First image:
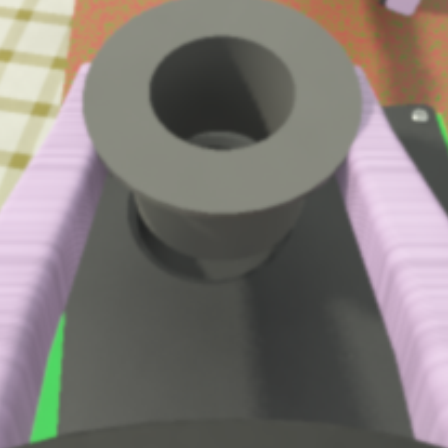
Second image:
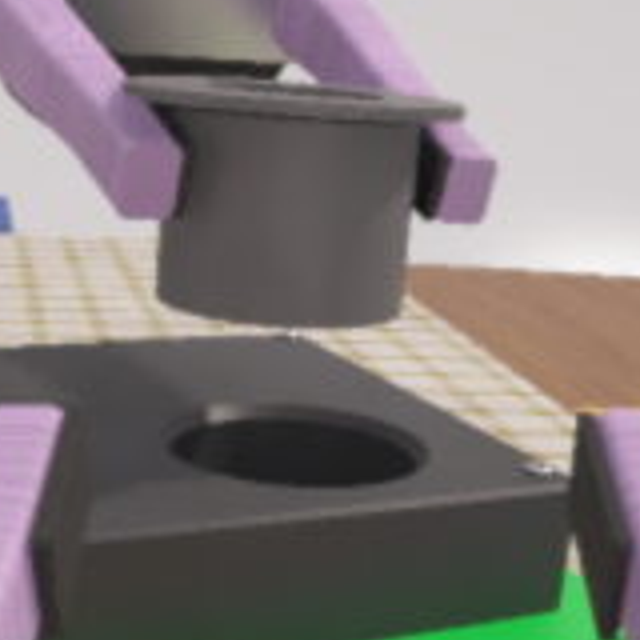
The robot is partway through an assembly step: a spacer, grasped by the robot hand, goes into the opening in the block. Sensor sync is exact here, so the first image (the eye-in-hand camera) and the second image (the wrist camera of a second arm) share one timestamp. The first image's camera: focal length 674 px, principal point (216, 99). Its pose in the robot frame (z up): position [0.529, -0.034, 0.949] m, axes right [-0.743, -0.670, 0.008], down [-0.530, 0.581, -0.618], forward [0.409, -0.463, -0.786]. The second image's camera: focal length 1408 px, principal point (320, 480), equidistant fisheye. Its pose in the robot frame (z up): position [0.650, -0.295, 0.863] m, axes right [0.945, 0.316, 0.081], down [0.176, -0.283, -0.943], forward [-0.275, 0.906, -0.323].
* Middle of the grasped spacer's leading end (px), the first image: (220, 181)
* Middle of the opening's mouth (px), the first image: (211, 204)
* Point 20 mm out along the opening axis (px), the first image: (211, 161)
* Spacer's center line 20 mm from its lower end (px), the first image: (221, 128)
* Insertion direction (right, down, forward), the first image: [-0.01, 0.62, 0.79]
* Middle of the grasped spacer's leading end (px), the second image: (278, 301)
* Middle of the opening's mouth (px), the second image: (294, 441)
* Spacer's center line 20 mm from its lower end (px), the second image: (288, 172)
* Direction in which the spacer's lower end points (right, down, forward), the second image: [-0.08, 0.94, 0.32]
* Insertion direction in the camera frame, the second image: [-0.08, 0.94, 0.32]
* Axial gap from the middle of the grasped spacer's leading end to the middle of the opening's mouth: 21 mm
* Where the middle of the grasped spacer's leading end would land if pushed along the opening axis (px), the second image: (268, 431)
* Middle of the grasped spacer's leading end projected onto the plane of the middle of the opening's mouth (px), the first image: (219, 225)
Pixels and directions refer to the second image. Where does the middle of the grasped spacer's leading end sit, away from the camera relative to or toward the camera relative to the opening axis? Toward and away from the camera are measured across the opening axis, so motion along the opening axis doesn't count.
Away
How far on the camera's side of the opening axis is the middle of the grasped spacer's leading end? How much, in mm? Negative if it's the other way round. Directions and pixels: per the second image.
-5
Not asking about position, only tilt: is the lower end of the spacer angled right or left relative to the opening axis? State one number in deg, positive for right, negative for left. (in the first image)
0
